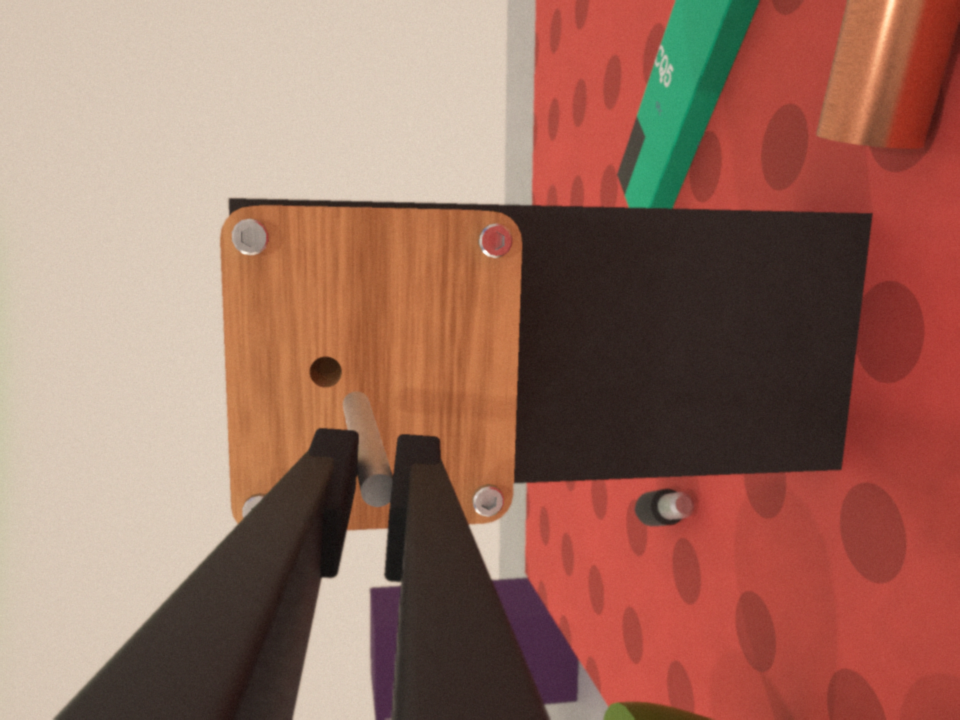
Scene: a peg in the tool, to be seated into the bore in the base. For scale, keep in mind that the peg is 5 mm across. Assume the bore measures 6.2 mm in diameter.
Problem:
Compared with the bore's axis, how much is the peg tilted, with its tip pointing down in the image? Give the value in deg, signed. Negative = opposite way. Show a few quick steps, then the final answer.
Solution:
Tip at [356, 404]
30 mm back along its center line: [371, 464]
If it were straight, that would be at [362, 453]
The difference has a component of 11.4 px down in the image
At about 6.31 px/mm, that's 11.4 / 6.31 = 1.8 mm
Its rear end leans asin(1.8 / 30) = 3° that way, so its tip points up in the image
Final answer: -3
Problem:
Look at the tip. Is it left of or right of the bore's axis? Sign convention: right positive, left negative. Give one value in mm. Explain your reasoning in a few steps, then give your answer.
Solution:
Tip at [356, 404], bore at [325, 372]
Gap along the axis ≈ 6.5 mm
Pushed straight in, it lands at [355, 396]
Its miss has a component of 28.4 px right
Scale that way ≈ 5.23 px/mm
Offset = 28.4 / 5.23 = 5.4 mm
Final answer: 5.4
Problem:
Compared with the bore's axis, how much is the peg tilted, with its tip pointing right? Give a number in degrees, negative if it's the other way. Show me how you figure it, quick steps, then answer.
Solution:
Tip at [356, 404]
30 mm back along its center line: [371, 464]
If it were straight, that would be at [362, 453]
The difference has a component of 8.9 px right
At about 6.66 px/mm, that's 8.9 / 6.66 = 1.3 mm
Its rear end leans asin(1.3 / 30) = 2° that way, so its tip points left
Final answer: -2
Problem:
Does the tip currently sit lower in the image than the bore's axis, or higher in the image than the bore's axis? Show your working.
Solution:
Tip at [356, 404], bore at [325, 372]
Gap along the axis ≈ 6.5 mm
Pushed straight in, it lands at [355, 396]
Its miss has a component of 25.0 px down in the image
Scale that way ≈ 5.02 px/mm
Offset = 25.0 / 5.02 = 5.0 mm
Final answer: Lower
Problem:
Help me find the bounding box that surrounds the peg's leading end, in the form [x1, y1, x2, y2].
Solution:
[342, 391, 369, 416]
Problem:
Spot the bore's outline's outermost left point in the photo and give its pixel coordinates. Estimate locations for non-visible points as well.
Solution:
[309, 372]
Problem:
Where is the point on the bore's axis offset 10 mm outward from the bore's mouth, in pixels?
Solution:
[325, 383]
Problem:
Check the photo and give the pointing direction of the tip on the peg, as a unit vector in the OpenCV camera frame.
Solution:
[-0.22, -0.26, 0.94]
